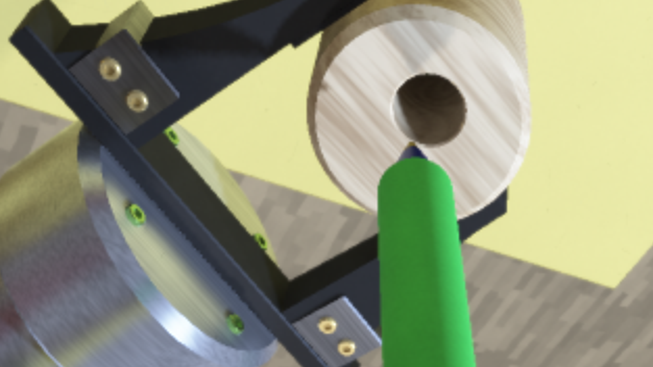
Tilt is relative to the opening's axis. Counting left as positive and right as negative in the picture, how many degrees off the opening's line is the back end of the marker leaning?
-4.4°
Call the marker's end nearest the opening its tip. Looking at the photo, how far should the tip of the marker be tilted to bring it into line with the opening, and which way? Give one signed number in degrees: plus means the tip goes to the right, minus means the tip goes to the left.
4.4°
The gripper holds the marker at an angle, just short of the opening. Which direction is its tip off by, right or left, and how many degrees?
Left, 4.4 degrees
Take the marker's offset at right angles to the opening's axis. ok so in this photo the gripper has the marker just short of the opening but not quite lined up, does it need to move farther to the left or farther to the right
farther to the right
